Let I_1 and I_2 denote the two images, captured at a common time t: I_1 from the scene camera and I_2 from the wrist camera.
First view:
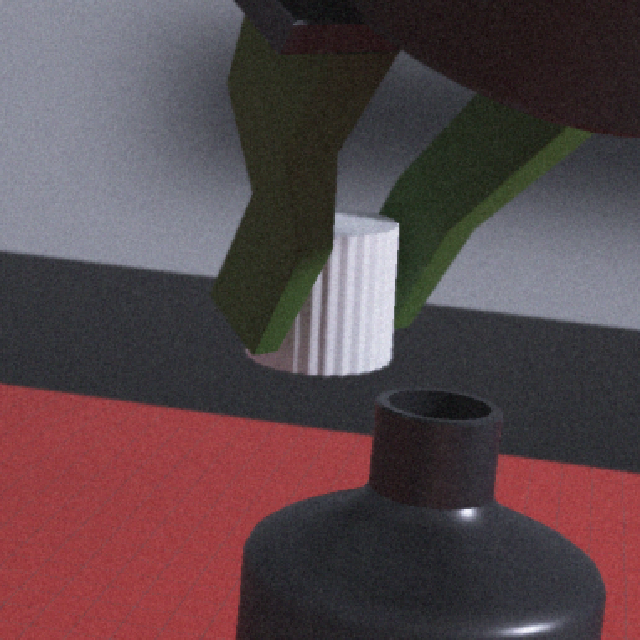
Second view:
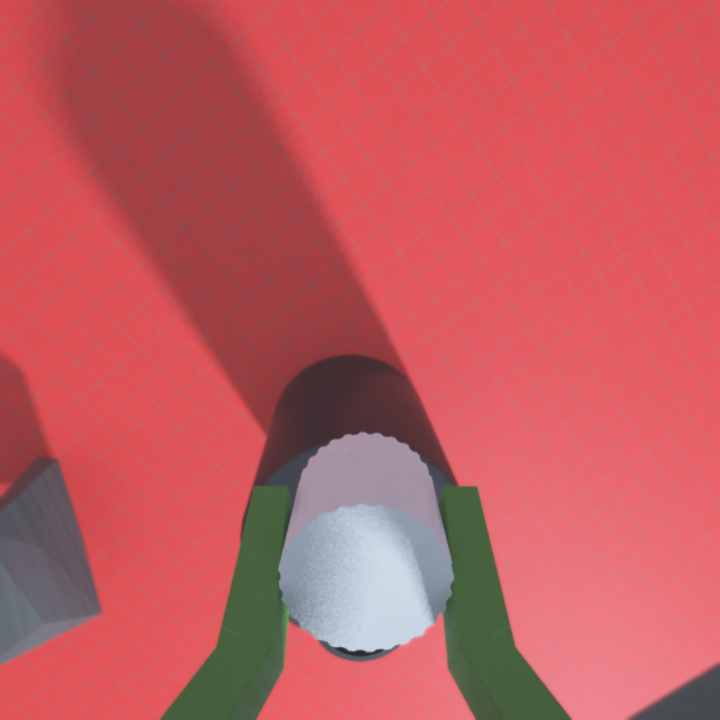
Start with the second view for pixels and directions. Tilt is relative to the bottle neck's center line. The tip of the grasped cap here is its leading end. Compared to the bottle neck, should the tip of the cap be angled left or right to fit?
Left.
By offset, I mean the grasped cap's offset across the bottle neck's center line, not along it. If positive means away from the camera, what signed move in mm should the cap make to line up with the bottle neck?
+32 mm
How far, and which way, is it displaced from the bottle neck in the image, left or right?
3 mm right
